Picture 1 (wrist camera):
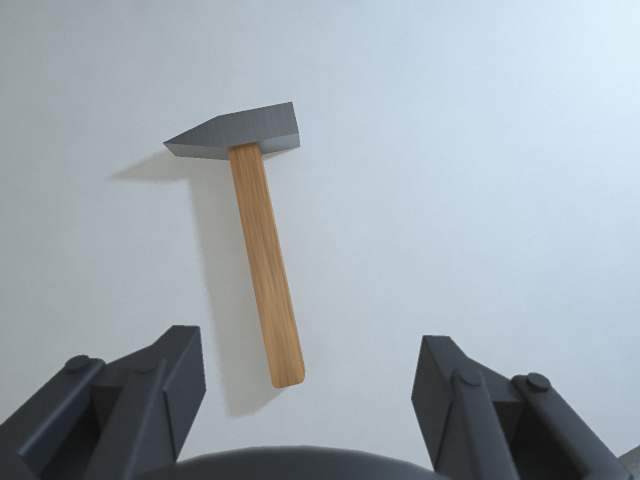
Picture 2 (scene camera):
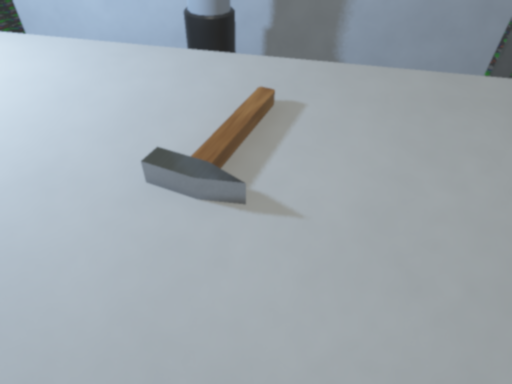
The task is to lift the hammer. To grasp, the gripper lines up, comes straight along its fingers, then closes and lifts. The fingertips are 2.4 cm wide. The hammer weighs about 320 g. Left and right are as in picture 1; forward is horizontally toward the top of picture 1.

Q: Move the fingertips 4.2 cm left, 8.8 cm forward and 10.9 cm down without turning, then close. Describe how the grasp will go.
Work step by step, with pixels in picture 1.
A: Open fingertips: (196, 181) and (293, 185)
Their height above the table: 2.7 cm
Way in: clear.
Between the pads: nothing. They close 0.5 cm short of it.
Answer: The fingers miss it, and close on air.
